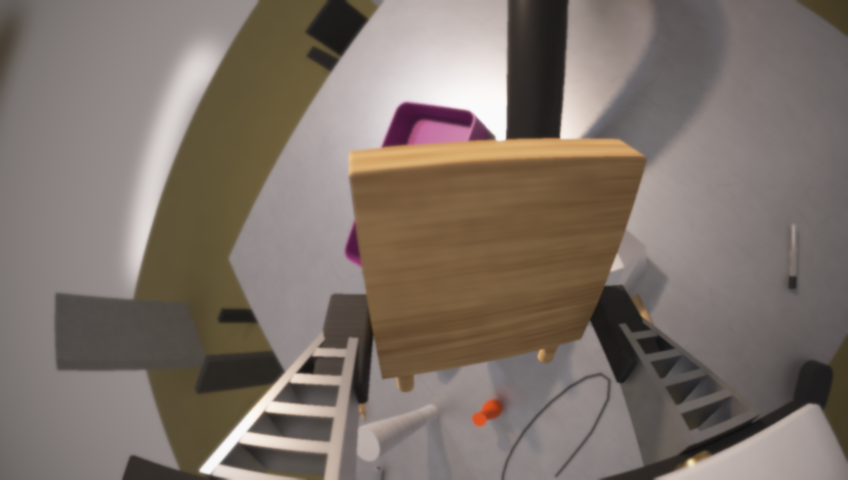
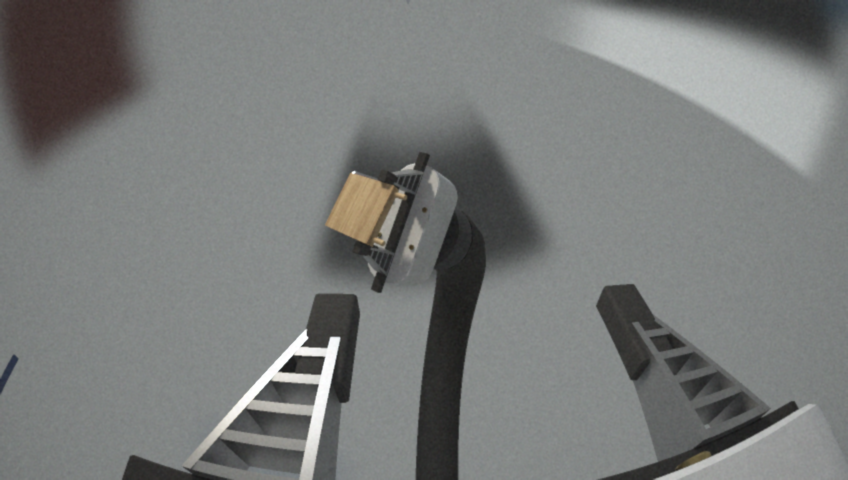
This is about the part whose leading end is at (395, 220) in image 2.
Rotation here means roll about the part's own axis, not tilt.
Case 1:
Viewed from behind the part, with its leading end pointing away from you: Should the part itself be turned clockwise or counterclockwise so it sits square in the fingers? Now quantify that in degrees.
9° clockwise
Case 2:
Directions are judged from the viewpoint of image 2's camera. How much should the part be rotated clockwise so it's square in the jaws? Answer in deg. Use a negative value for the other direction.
-9
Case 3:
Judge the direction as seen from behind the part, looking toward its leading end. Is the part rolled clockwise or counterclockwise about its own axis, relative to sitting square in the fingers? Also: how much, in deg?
9° counterclockwise
